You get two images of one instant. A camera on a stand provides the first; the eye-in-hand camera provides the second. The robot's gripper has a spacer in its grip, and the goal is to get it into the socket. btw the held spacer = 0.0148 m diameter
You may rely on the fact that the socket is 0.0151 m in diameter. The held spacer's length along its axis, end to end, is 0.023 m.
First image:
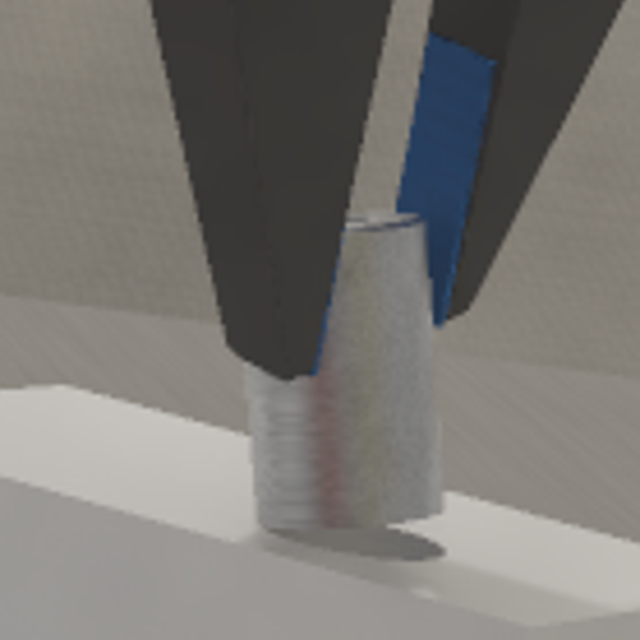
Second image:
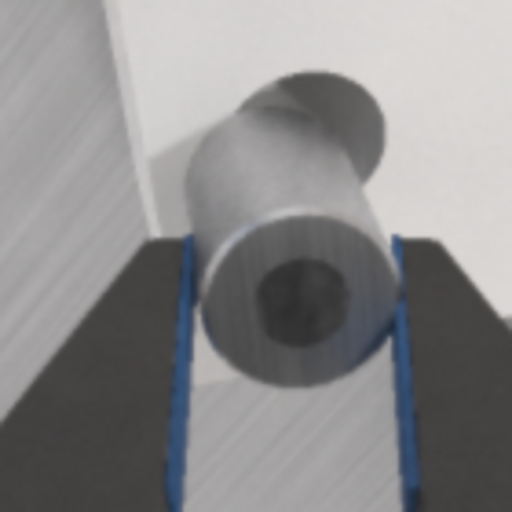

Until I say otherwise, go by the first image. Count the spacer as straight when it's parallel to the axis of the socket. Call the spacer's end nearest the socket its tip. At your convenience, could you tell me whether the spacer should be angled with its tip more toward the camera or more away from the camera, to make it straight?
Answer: Away

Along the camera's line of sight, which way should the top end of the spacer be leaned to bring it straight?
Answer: Toward the camera

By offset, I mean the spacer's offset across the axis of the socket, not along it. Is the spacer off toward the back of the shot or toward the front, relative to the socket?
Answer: Toward the front

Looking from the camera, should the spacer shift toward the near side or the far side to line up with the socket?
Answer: Far side

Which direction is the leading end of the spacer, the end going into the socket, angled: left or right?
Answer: right

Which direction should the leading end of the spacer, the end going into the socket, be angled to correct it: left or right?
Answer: left
